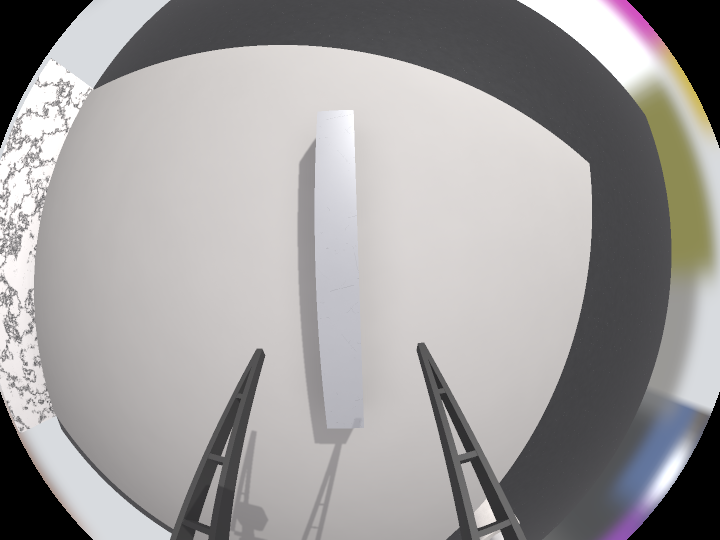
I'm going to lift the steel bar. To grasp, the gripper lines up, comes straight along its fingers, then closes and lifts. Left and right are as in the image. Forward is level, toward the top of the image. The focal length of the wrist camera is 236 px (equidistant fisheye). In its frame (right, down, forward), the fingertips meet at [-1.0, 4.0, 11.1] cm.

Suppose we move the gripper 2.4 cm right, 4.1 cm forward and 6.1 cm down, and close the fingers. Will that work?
No

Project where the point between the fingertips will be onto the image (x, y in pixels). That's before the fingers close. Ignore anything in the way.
[375, 270]
